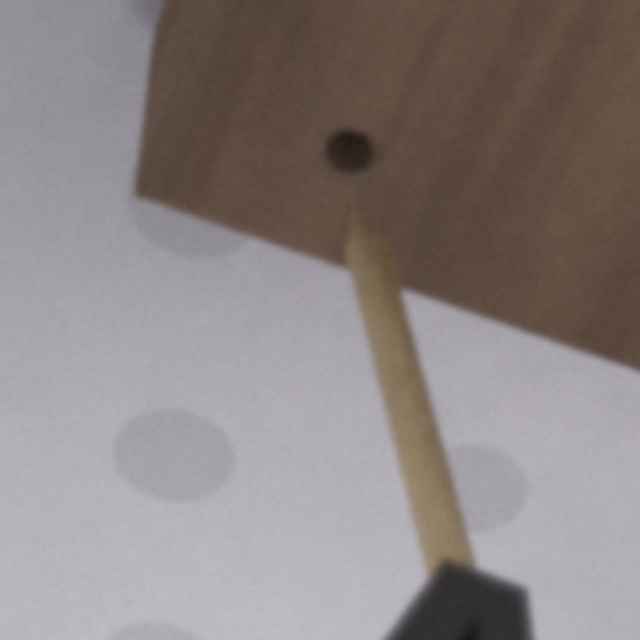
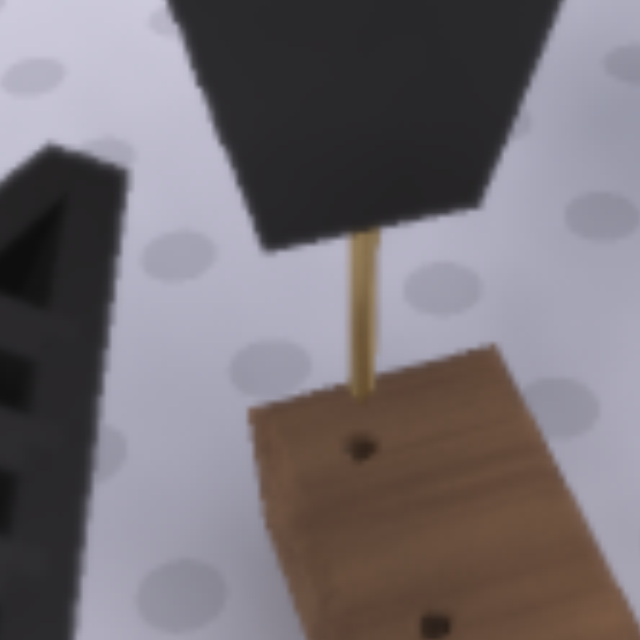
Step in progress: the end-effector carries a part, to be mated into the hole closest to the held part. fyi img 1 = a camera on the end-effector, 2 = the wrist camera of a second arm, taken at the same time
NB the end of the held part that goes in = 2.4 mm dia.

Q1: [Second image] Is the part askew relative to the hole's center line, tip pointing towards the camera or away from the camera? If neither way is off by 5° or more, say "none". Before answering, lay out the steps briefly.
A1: If it were straight, the part would be seen about 44° from end-on
It's seen about 35° from end-on
Its tail end leans 44 - 35 = 9° towards the camera, so its tip points away from the camera
Final answer: Away
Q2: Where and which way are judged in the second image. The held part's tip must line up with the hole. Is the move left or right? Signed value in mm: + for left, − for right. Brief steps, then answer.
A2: Tip at [361, 406], hole at [360, 446]
Gap along the axis ≈ 5.4 mm
Pushed straight in, it lands at [365, 447]
Its miss has a component of 4.9 px right
Scale that way ≈ 10.74 px/mm
Offset = 4.9 / 10.74 = 0.5 mm
Final answer: 0.5
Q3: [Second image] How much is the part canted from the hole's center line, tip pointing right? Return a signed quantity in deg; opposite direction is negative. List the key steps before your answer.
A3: Tip at [361, 406]
20 mm back along its center line: [363, 265]
If it were straight, that would be at [347, 237]
The difference has a component of 13.7 px right
At about 12.16 px/mm, that's 13.7 / 12.16 = 1.1 mm
Its tail end leans asin(1.1 / 20) = 3° that way, so its tip points left
Final answer: -3
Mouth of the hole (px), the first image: [350, 157]
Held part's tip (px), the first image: [356, 210]
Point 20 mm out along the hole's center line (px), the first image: [348, 386]
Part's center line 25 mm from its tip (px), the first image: [443, 539]
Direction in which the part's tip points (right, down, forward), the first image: [-0.21, -0.80, 0.56]
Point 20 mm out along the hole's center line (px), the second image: [346, 285]
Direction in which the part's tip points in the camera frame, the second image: [-0.05, 0.53, 0.85]
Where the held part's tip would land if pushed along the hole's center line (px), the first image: [357, 152]
